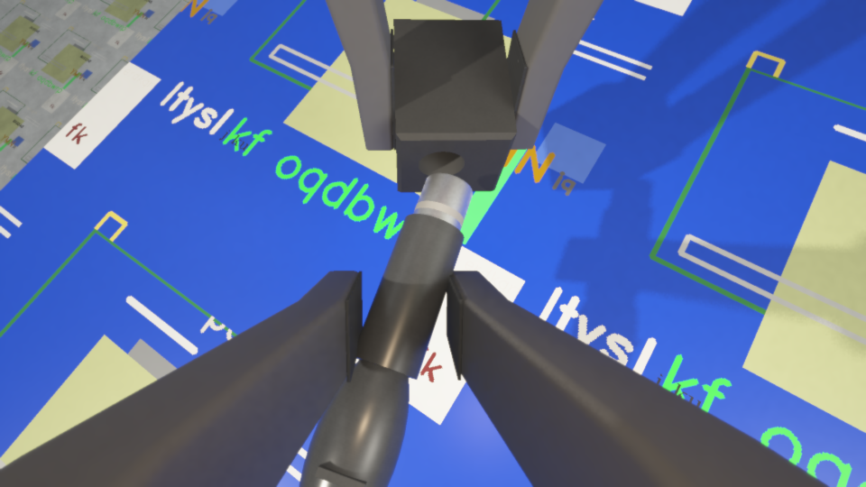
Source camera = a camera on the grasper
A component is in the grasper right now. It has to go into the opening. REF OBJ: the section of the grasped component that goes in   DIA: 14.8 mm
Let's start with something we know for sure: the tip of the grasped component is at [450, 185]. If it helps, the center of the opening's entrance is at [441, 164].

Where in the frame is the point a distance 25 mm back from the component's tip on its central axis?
[423, 260]

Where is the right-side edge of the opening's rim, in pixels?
[464, 163]

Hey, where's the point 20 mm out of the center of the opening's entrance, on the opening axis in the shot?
[445, 221]

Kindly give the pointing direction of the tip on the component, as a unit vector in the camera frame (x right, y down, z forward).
[0.32, -0.89, 0.31]

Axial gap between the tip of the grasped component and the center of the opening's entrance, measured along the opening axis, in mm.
10.6 mm

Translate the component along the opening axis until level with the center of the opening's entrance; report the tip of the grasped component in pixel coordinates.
[447, 156]

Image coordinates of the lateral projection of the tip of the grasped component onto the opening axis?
[443, 194]

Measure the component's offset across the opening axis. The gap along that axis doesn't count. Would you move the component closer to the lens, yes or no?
No

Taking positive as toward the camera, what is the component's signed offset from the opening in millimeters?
+4.8 mm

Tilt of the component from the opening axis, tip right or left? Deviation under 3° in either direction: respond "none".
right

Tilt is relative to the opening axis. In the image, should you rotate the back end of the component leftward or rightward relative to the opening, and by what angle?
Rightward, 21°

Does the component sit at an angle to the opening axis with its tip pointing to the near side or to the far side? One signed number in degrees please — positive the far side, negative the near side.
-1

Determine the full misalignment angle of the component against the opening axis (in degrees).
21
